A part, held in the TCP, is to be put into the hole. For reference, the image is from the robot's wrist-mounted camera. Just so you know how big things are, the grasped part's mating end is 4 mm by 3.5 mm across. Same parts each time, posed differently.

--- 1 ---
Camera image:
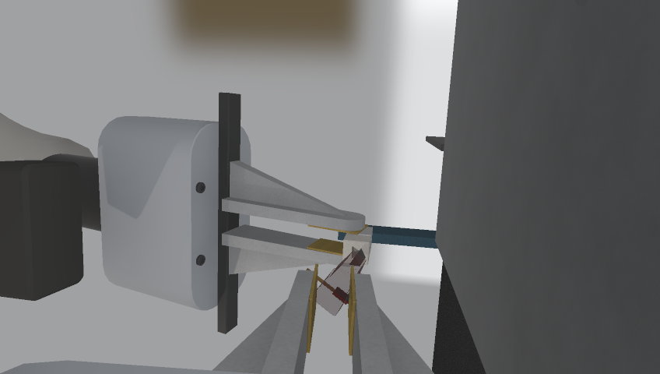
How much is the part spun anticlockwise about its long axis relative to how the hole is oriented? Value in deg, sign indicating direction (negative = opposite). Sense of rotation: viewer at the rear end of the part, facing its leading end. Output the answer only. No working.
-30.0

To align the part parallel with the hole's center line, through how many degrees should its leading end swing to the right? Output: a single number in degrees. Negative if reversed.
-7.6

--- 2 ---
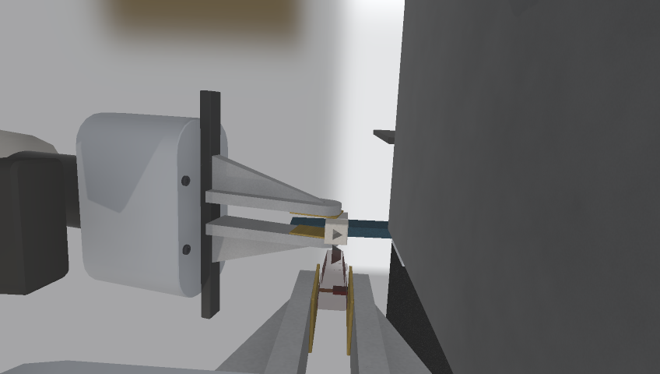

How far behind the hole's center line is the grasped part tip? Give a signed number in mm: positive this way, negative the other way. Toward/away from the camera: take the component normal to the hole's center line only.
0.0

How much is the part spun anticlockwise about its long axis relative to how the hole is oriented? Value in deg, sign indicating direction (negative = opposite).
0.0

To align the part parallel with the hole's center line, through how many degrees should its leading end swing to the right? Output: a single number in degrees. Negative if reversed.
0.0

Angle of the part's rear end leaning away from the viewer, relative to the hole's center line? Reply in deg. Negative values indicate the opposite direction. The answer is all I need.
0.0

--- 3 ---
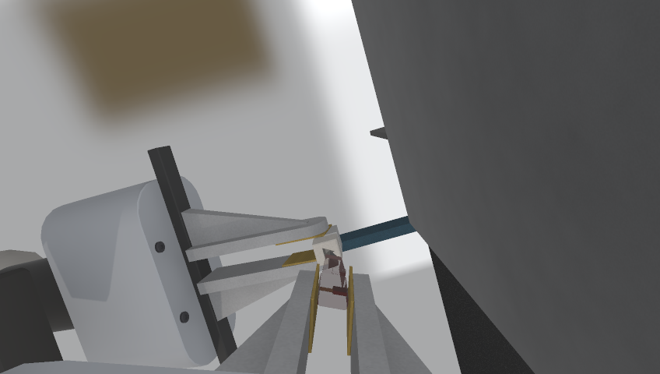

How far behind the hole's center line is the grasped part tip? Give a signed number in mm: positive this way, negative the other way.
+0.1

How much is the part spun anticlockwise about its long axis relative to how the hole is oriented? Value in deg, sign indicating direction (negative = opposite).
-25.7

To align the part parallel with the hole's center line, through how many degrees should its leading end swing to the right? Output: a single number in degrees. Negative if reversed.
+1.0

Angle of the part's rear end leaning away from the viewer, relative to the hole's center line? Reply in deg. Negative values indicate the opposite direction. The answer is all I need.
-2.6

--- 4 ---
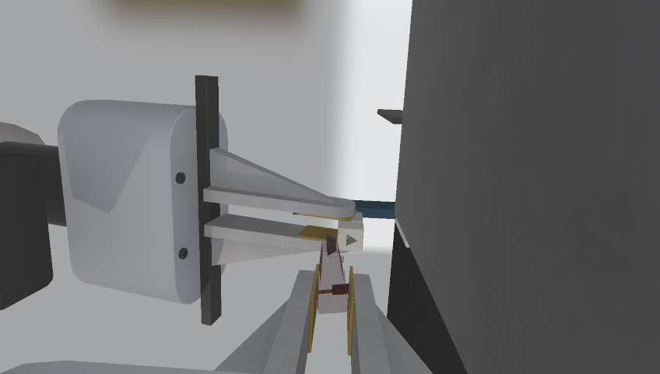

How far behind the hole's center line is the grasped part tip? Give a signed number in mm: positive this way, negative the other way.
-0.4

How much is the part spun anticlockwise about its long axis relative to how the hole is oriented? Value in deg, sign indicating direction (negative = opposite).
+7.1

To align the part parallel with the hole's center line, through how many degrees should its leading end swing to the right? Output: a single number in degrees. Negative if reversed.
+3.7

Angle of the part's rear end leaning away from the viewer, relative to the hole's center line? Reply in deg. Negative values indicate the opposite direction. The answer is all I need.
+4.2
